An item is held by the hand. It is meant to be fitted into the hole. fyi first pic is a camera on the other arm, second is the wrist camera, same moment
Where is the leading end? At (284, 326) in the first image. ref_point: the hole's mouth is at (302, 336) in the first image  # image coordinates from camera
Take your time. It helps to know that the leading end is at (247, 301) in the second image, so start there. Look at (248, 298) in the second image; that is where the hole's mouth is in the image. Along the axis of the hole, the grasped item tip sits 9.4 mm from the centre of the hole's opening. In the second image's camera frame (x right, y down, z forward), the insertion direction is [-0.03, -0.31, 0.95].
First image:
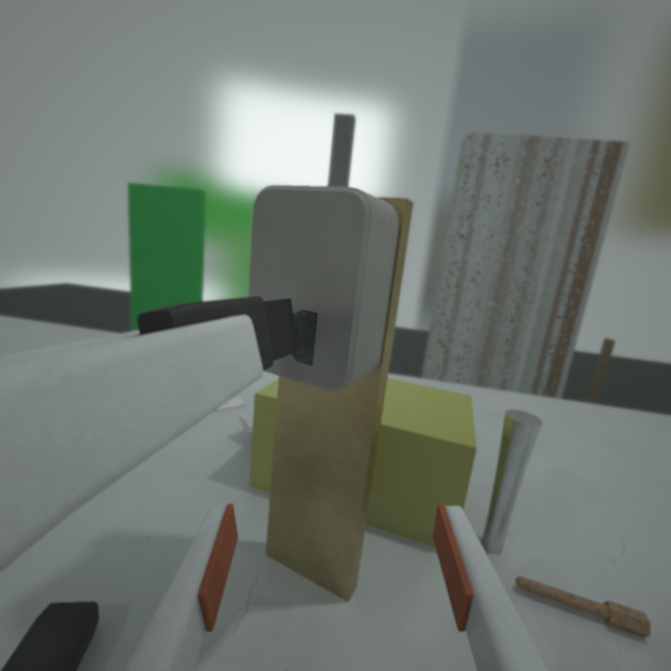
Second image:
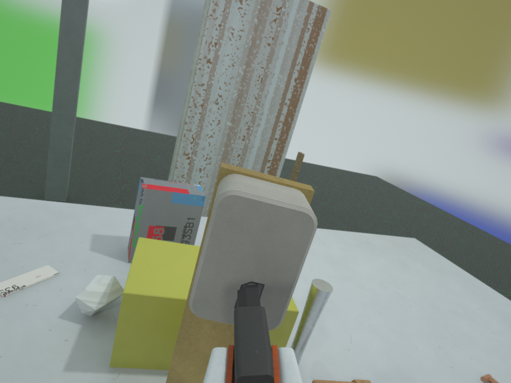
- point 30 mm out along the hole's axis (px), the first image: (246, 353)
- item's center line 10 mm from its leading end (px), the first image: (266, 330)
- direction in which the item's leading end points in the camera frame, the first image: [0.43, -0.15, 0.89]
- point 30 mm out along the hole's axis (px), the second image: (249, 345)
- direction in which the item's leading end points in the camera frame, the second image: [-0.06, -0.31, 0.95]
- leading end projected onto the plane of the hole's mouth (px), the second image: (247, 289)
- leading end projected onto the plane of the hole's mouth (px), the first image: (299, 322)
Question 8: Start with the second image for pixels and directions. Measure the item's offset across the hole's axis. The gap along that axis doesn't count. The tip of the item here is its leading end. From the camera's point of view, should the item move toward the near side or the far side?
Toward the far side.
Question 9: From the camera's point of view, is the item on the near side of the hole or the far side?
The near side.
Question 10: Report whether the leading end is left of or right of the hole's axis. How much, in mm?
left, 0.4 mm
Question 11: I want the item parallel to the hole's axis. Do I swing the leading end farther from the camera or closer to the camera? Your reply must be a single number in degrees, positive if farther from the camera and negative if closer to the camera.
0
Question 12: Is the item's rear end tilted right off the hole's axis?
yes
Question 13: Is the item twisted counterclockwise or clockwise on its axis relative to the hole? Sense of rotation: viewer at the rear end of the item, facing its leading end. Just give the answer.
counterclockwise
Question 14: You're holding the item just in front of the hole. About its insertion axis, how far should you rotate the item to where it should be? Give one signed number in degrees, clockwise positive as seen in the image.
+16°
